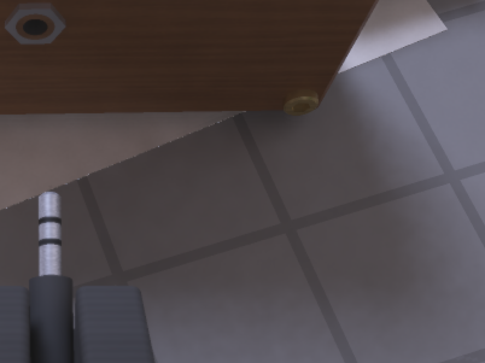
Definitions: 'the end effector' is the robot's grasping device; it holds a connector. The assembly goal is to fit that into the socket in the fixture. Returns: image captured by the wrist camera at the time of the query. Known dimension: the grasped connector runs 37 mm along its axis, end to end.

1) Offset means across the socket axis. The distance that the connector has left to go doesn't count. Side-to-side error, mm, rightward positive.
2 mm
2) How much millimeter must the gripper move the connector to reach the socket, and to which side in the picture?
2 mm to the left
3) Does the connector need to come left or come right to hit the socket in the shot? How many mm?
Left, 2 mm
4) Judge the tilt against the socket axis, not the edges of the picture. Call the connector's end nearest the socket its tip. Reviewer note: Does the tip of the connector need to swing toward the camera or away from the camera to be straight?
The tip needs to swing 7° away from the camera.
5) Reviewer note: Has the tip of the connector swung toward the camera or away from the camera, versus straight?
The tip has swung 7° toward the camera.
